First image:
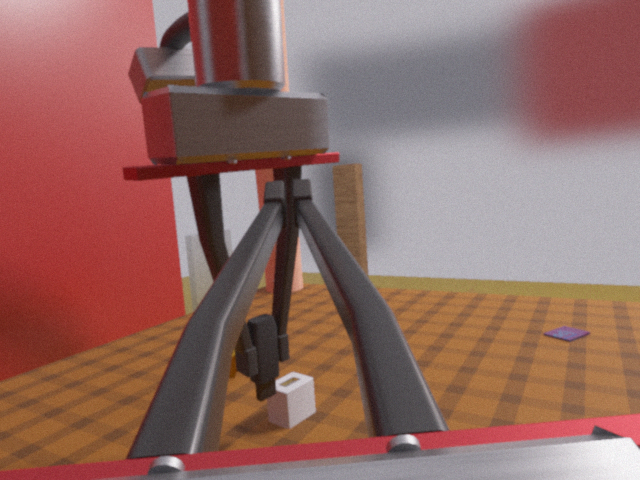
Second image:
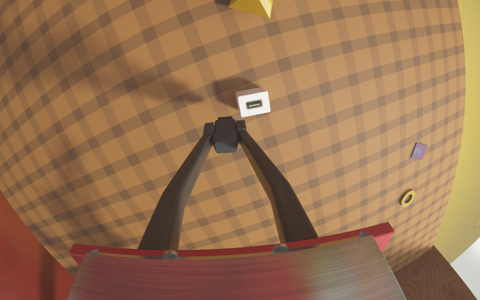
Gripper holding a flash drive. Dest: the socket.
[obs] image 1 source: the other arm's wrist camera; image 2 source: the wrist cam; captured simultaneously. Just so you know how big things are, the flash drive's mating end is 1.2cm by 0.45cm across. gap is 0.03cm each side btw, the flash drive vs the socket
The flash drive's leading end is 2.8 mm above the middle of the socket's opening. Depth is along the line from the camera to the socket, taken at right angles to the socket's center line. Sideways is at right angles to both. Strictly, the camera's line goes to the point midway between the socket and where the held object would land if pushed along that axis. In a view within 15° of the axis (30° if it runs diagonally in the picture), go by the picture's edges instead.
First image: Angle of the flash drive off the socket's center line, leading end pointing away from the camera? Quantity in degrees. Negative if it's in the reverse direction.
+6

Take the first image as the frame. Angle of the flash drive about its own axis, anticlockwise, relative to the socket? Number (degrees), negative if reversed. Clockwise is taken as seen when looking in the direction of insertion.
-7

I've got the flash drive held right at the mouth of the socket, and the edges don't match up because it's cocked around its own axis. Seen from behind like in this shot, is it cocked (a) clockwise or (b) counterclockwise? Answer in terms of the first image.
a

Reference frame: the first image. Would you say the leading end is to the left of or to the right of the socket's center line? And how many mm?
14.8 mm left

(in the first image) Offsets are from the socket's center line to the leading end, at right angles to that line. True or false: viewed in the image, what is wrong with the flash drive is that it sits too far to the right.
False

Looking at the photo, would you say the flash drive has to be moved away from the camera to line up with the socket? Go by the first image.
Yes

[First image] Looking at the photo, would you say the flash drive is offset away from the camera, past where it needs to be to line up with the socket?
No
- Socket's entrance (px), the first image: (289, 381)
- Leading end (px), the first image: (266, 396)
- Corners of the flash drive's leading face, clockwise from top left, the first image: (256, 399), (272, 391), (277, 393), (260, 402)
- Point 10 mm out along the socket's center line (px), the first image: (288, 367)
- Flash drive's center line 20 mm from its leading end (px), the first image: (264, 365)
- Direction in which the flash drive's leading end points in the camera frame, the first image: [0.05, 0.98, 0.20]
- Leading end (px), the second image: (225, 119)
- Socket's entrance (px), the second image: (254, 104)
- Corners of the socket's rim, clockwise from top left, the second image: (246, 102), (261, 100), (262, 105), (247, 108)
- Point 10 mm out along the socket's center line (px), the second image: (256, 107)
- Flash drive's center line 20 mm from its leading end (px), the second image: (225, 128)
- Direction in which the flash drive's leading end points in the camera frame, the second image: [-0.06, -0.49, 0.87]
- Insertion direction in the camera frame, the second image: [-0.11, -0.41, 0.91]
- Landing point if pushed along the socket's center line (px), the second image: (225, 118)
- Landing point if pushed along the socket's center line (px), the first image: (267, 401)

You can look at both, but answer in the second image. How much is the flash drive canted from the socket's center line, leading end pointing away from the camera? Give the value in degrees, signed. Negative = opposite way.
-4

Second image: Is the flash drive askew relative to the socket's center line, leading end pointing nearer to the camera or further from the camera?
Nearer

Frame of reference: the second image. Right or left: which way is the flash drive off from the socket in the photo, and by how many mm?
Left, 27.5 mm

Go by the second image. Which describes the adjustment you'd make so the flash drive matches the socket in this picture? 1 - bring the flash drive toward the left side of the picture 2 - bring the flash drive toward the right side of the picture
2
